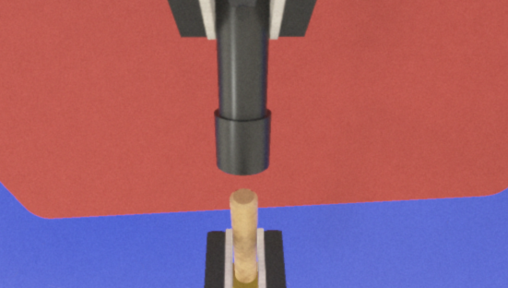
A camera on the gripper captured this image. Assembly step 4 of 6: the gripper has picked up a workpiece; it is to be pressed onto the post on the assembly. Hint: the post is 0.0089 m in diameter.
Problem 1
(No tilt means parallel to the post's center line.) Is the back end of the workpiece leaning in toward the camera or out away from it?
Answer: away
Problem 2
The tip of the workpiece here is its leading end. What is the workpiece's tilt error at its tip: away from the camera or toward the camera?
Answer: The tip is off by 18° toward the camera.
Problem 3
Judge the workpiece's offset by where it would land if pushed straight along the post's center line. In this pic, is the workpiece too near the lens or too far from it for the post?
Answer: Too far
